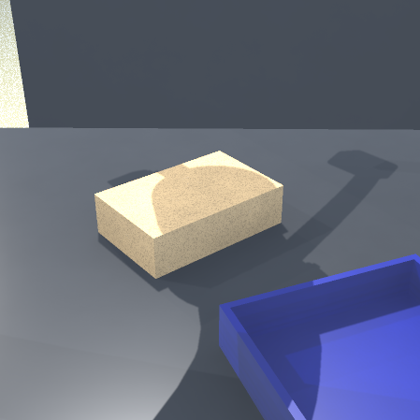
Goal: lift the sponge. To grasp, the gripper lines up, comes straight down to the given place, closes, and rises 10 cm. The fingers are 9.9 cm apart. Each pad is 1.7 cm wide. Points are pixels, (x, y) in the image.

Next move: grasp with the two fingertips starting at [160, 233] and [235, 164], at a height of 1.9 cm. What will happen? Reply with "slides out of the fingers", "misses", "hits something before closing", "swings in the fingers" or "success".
hits something before closing
